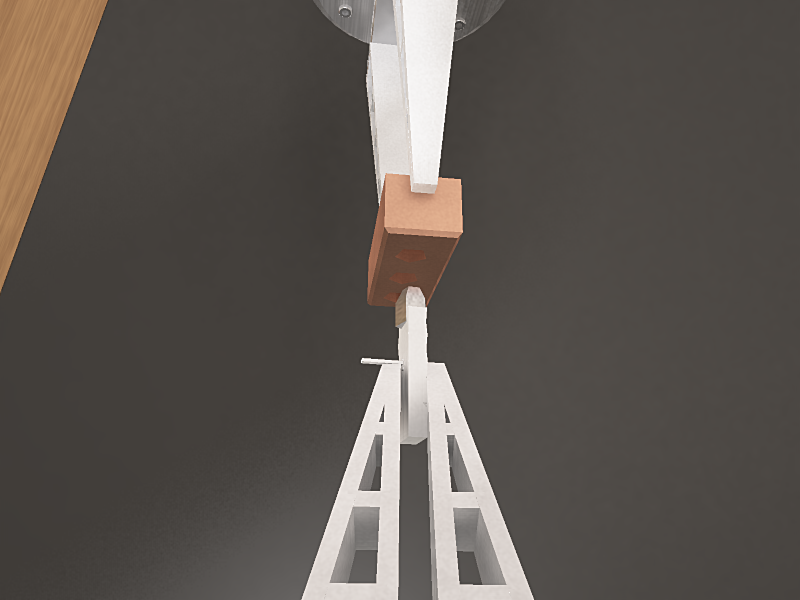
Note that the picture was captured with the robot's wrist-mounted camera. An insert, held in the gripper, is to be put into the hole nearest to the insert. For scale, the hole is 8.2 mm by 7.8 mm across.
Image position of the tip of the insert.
[412, 289]
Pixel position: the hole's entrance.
[411, 255]
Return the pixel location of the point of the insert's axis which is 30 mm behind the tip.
[412, 411]
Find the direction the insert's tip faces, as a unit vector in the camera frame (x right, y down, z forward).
[0.00, -0.92, 0.38]
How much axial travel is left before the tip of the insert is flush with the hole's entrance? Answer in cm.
1.1 cm
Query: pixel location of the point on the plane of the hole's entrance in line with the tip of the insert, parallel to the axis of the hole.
[412, 248]
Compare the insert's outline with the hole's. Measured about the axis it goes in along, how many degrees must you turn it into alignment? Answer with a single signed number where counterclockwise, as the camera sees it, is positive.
+6 degrees
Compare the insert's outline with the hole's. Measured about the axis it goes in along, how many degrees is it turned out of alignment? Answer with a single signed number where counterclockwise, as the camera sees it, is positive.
-6 degrees
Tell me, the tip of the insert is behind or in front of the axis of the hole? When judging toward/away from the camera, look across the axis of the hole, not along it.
In front
